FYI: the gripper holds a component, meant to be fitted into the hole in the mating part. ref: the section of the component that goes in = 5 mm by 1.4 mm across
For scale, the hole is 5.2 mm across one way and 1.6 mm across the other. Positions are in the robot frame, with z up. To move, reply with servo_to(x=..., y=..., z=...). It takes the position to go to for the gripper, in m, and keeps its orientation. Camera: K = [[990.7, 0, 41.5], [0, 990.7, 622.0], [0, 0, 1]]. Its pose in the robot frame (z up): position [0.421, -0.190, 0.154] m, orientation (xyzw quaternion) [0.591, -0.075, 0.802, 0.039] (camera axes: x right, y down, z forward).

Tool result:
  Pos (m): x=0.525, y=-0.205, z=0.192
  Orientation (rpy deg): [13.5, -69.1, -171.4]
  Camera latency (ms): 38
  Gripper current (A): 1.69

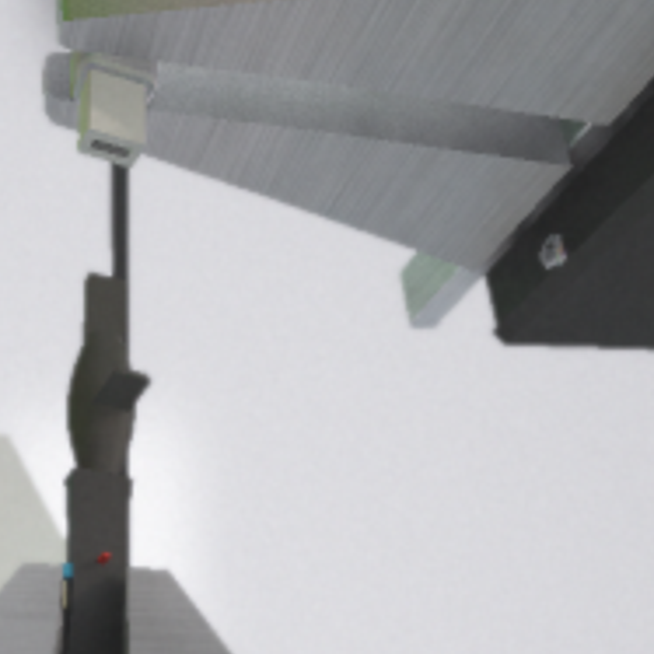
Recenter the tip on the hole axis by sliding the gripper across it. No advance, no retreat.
servo_to(x=0.525, y=-0.205, z=0.192)
